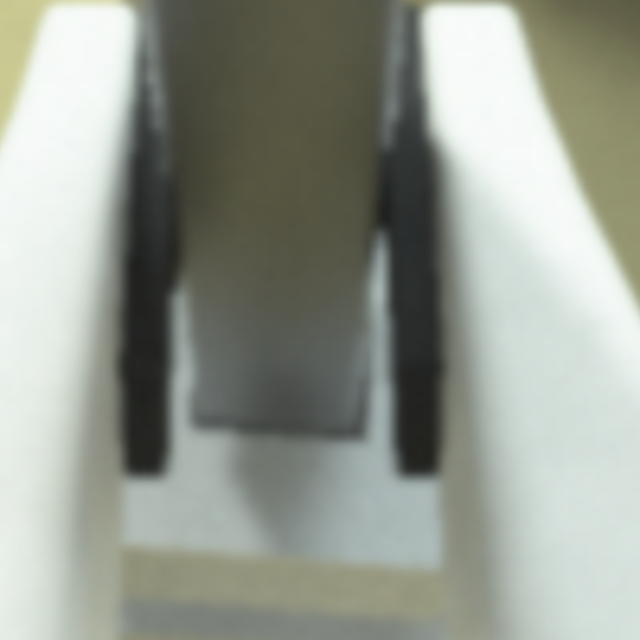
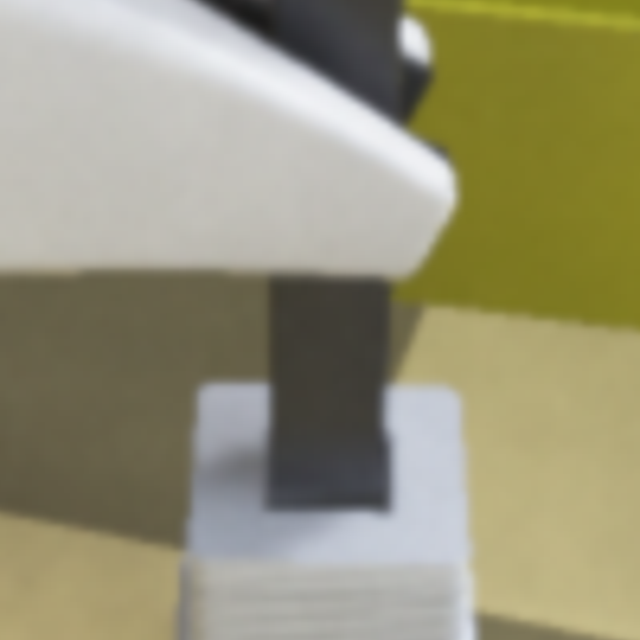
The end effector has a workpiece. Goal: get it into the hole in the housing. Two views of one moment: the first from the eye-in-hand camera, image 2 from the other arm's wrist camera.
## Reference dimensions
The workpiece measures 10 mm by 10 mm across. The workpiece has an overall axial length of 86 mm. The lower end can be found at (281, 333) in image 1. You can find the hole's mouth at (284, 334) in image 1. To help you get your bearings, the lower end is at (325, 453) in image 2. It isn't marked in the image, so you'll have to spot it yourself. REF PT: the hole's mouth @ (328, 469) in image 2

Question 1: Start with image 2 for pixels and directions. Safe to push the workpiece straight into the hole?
Yes. It's lined up and straight, so push it straight in.

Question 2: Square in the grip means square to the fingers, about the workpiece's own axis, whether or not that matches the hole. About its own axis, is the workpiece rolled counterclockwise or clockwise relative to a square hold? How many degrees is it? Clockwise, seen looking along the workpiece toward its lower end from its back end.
clockwise, 4°
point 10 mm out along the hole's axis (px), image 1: (284, 294)
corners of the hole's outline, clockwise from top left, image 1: (202, 230), (377, 243), (370, 443), (187, 429)
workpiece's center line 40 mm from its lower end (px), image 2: (335, 59)
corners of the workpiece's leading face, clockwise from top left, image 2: (269, 415), (381, 417), (383, 491), (267, 489)
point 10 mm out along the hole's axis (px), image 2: (331, 381)
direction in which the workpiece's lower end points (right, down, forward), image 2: [-0.01, 0.80, 0.60]
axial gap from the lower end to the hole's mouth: 1.8 mm
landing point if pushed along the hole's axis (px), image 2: (325, 468)
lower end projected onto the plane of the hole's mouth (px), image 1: (281, 340)
